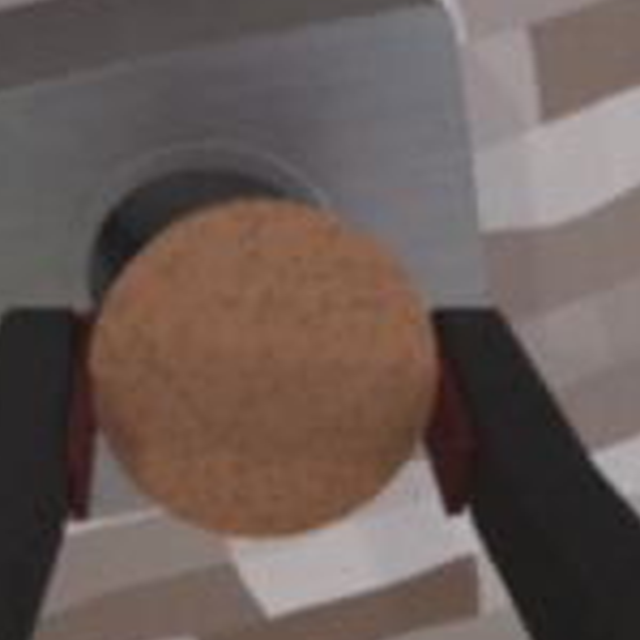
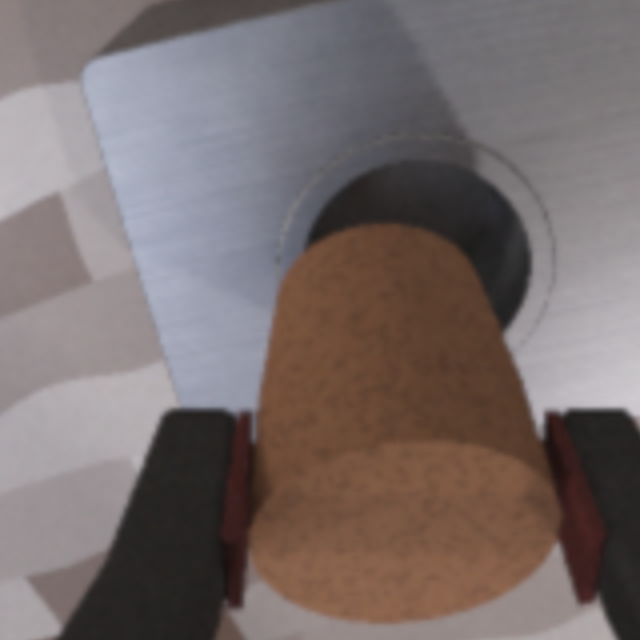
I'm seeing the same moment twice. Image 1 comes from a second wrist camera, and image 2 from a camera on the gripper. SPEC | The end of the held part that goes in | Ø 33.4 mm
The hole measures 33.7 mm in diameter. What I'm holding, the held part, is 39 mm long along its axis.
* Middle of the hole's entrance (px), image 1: (205, 277)
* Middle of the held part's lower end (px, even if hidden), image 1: (253, 306)
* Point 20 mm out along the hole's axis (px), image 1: (209, 350)
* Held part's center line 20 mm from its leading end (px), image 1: (257, 336)
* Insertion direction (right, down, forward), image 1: [0.00, -0.45, 0.89]
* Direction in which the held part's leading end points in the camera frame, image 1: [0.04, -0.14, 0.99]
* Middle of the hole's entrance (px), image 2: (417, 270)
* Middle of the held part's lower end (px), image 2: (378, 304)
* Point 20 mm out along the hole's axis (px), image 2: (430, 328)
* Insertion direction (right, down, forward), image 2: [0.00, -0.45, 0.89]
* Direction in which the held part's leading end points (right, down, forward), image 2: [-0.04, -0.71, 0.70]
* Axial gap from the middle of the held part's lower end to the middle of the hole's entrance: 10.2 mm
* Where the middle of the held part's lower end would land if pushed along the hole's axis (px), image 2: (375, 276)
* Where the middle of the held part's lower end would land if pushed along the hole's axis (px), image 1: (248, 271)

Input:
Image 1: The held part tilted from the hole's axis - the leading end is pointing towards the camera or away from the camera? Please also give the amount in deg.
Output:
19° away

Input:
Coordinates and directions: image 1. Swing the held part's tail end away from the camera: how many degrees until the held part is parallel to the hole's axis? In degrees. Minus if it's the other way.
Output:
19

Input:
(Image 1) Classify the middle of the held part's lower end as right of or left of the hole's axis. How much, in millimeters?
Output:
6.2 mm right

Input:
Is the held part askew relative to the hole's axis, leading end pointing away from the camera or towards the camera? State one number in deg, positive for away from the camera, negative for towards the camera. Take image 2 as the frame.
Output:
-19
